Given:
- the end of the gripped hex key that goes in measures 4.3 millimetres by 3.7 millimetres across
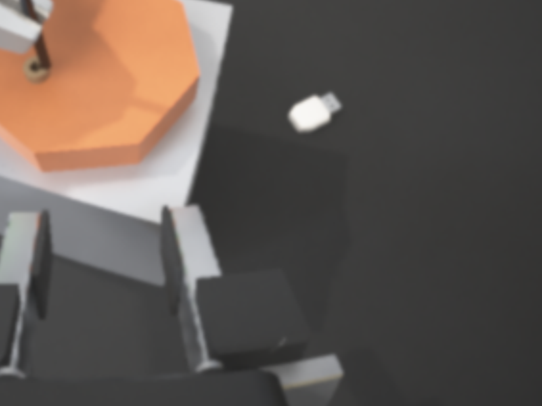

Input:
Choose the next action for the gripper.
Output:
Move the gripped hex key 3.6 mm left and 2.7 mm away from the camera. Then slide it straight in.
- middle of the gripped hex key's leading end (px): (46, 66)
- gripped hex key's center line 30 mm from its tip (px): (29, 10)
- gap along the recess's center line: 1.9 mm
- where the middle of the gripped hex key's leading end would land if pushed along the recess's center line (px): (47, 69)
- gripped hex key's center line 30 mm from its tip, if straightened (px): (30, 8)
